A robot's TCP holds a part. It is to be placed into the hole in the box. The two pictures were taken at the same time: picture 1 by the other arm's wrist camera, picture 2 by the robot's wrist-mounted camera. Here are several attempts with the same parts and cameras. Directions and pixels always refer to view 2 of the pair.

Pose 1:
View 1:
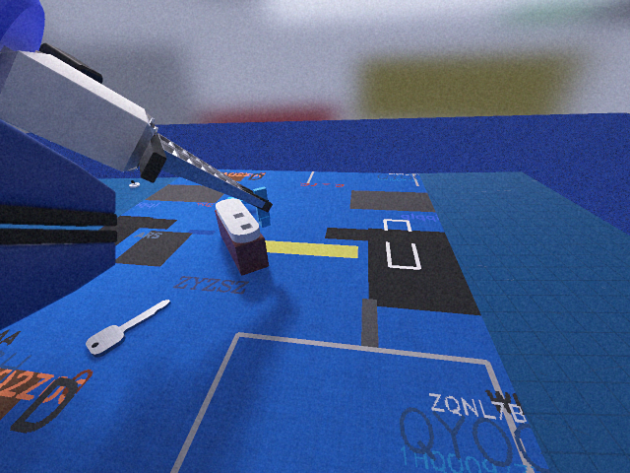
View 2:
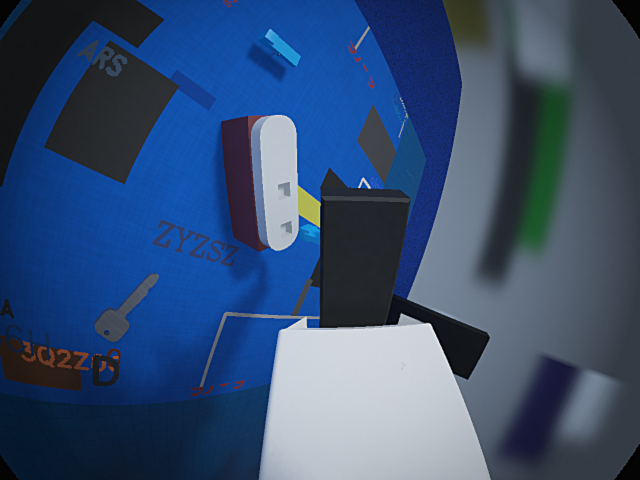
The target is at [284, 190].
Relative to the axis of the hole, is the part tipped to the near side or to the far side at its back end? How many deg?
0 degrees
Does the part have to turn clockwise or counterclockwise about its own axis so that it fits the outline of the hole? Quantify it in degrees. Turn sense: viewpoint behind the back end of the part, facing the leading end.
1 degree clockwise
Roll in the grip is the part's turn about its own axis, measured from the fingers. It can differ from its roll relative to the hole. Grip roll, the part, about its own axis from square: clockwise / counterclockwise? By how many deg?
1 degree counterclockwise
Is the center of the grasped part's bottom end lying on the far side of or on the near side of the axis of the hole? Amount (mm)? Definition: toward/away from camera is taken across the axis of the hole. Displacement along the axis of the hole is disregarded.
25 mm to the far side
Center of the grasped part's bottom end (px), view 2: [303, 231]
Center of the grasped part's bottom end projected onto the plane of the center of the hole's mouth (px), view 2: [303, 231]

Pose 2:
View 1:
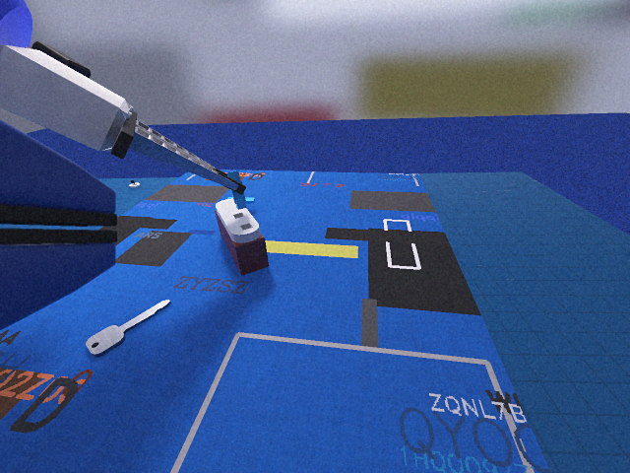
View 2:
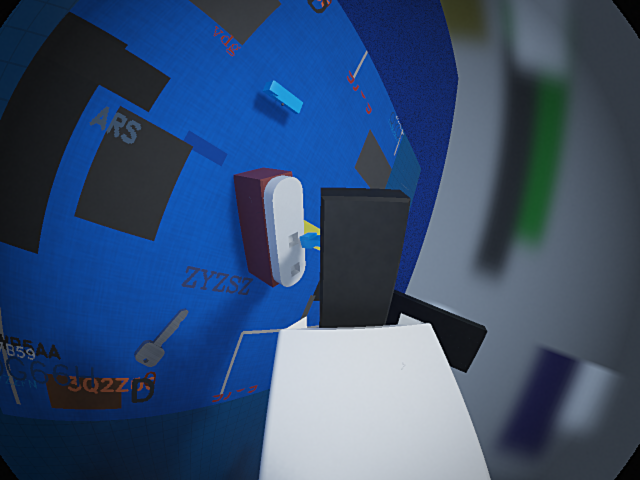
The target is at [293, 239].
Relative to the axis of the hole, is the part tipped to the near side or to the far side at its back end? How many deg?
11 degrees to the near side
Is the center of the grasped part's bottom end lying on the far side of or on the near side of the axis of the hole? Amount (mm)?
3 mm to the far side
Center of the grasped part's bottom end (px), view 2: [304, 240]
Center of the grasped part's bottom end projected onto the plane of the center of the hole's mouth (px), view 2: [297, 237]

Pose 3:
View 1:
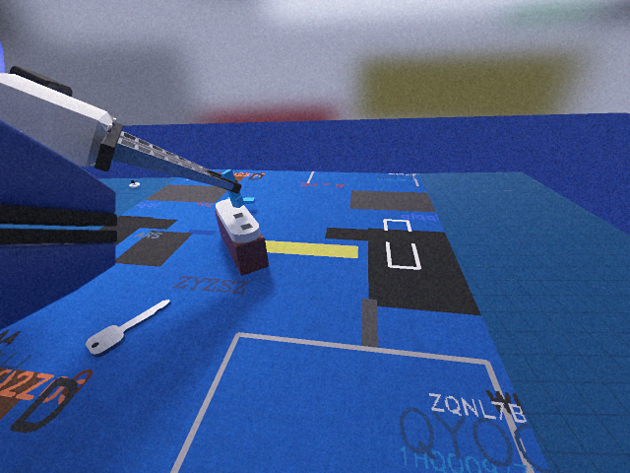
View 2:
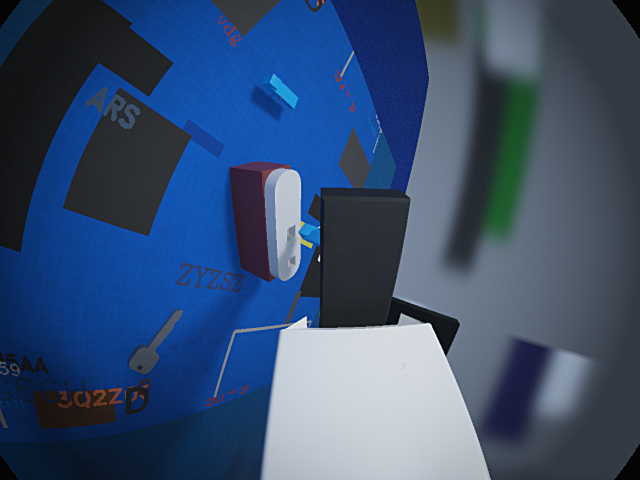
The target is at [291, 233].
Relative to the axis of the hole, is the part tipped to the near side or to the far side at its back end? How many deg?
8 degrees to the near side
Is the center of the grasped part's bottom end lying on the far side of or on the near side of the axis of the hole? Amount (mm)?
1 mm to the far side
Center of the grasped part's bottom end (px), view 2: [303, 231]
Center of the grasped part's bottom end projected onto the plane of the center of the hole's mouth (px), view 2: [293, 228]

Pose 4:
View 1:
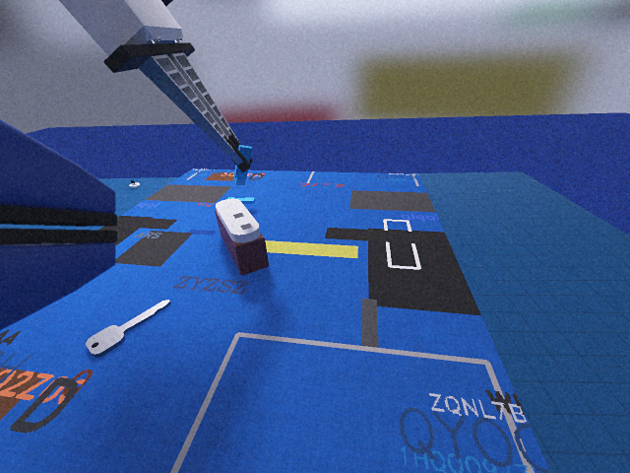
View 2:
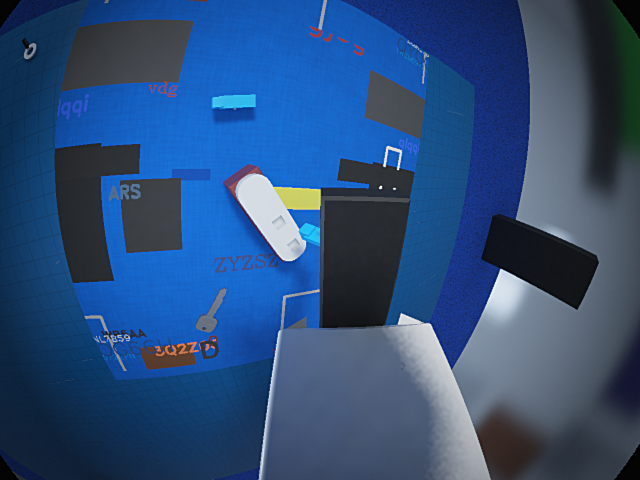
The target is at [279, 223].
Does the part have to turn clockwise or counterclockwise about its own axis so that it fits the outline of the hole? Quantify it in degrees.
1 degree counterclockwise
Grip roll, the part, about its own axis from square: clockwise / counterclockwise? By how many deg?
26 degrees counterclockwise
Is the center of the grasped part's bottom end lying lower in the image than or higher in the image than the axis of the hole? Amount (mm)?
3 mm higher
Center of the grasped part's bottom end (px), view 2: [303, 231]
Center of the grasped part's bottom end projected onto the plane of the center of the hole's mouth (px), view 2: [285, 218]

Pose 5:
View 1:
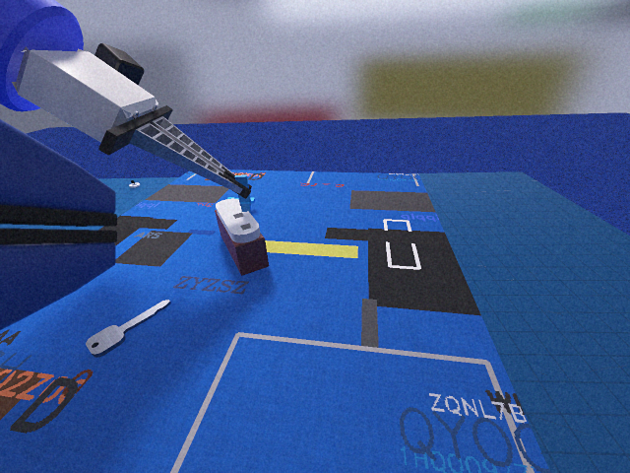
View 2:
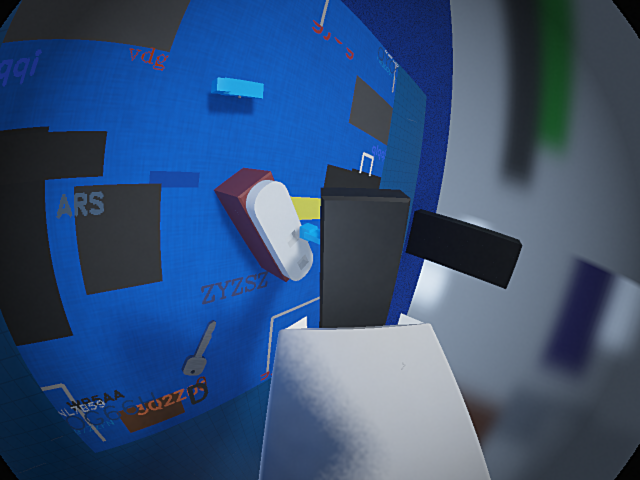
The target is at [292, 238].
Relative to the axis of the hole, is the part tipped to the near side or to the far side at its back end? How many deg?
2 degrees to the far side
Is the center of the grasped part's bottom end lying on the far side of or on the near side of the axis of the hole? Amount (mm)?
3 mm to the far side
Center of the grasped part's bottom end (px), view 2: [303, 230]
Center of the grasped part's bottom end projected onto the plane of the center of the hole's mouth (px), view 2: [299, 228]
